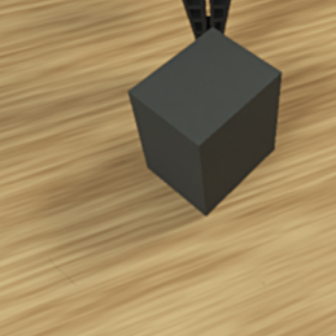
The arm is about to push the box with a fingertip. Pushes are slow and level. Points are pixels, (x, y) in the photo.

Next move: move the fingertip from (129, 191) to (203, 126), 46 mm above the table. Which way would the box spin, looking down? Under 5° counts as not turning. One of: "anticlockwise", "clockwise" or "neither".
neither
